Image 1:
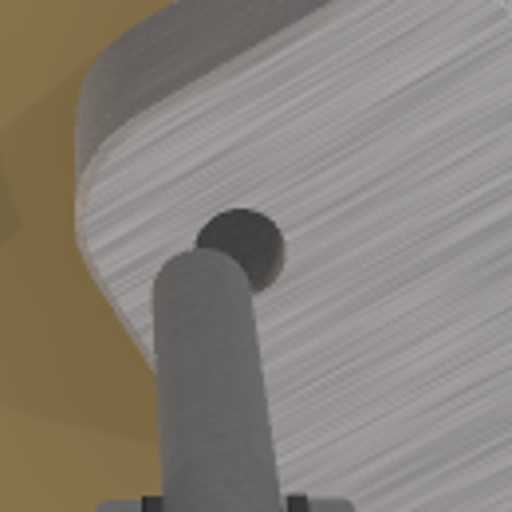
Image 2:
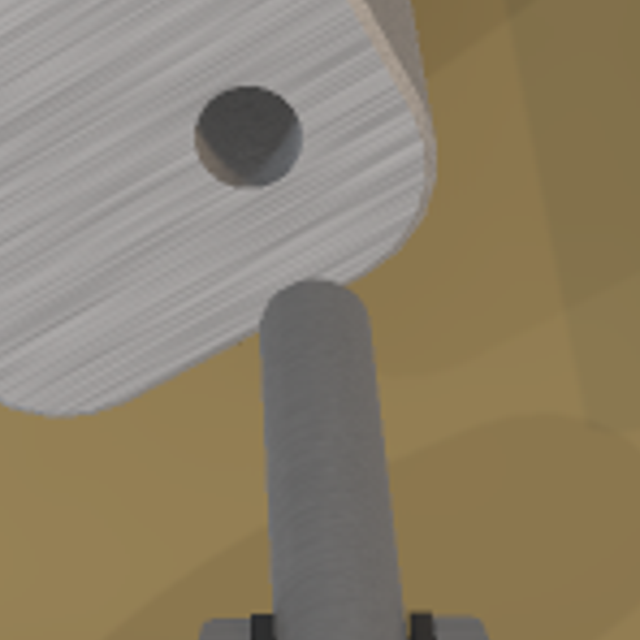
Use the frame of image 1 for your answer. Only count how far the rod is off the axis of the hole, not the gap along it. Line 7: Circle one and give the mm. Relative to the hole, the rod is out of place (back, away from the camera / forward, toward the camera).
Forward, toward the camera, 5.9 mm

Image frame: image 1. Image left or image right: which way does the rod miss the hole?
Image left

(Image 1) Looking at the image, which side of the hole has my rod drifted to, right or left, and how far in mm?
Left, 4.1 mm

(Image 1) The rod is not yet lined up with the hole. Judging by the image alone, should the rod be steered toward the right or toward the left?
Toward the right
